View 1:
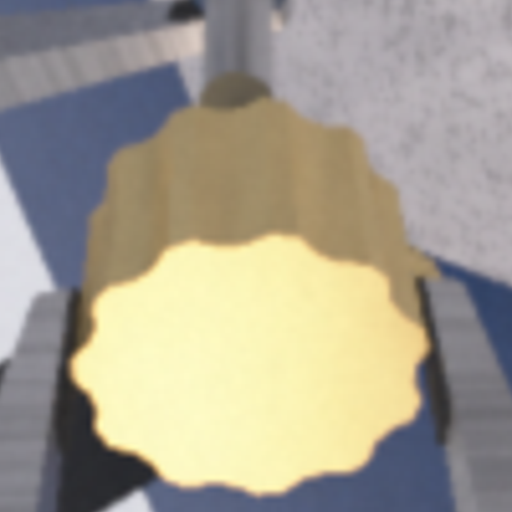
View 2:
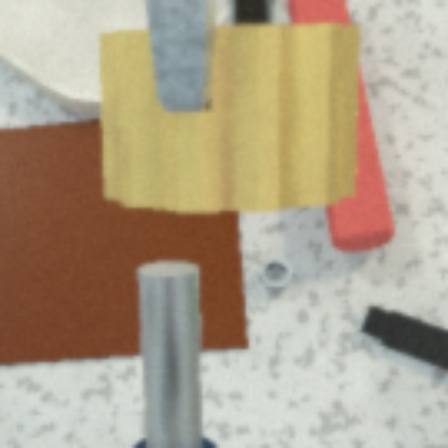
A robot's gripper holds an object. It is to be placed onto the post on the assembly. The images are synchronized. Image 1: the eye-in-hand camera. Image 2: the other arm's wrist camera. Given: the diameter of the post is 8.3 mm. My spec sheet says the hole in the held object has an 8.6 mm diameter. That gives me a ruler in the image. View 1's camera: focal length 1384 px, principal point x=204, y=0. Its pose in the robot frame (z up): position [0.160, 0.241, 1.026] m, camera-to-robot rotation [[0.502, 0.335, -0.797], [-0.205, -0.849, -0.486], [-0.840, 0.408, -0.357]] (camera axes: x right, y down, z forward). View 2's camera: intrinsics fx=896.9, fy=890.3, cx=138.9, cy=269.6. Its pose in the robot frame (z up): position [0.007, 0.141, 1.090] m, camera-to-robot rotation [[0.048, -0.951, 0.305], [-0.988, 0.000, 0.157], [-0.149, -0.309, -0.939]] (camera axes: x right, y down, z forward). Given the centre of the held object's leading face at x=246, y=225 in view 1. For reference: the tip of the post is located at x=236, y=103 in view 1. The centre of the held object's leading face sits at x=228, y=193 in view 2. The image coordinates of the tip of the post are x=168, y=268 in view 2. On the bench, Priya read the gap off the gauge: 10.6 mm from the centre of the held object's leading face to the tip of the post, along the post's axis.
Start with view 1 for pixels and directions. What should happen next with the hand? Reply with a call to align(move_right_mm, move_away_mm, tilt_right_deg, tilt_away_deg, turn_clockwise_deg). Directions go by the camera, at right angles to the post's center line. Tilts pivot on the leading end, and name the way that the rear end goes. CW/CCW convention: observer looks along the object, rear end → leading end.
align(-1.2, -8.3, -2, 0, 0)
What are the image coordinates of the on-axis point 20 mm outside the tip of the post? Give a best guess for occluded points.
x=234, y=220
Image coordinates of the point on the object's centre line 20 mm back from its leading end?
x=251, y=364
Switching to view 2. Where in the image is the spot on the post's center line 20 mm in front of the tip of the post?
x=163, y=123
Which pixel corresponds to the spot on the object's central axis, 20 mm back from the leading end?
x=227, y=38
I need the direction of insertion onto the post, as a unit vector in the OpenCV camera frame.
[0.04, 0.97, 0.25]
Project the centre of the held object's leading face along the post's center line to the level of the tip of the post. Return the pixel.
x=229, y=269
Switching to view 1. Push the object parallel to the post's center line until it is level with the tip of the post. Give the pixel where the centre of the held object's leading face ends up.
x=246, y=164
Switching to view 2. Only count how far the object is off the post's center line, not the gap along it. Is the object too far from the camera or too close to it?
Too close to the camera, by 1.3 mm.
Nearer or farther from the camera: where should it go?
farther
